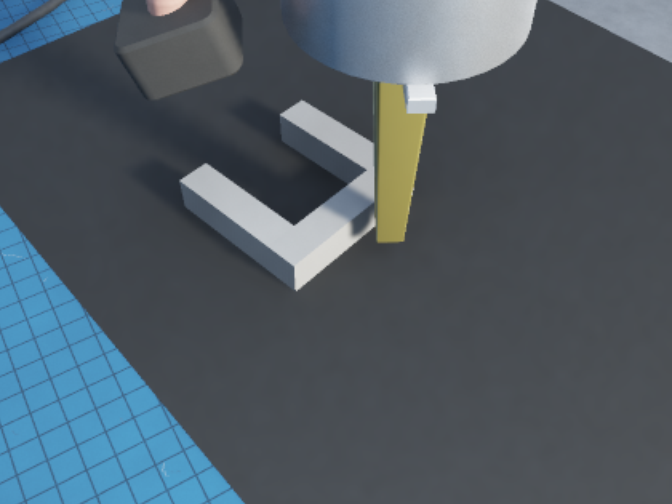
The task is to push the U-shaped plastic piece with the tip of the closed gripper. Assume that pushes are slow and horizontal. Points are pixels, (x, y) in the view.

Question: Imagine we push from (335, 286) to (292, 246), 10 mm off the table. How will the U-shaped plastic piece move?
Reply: It slides, and turns clockwise by about 15° (seen from above).
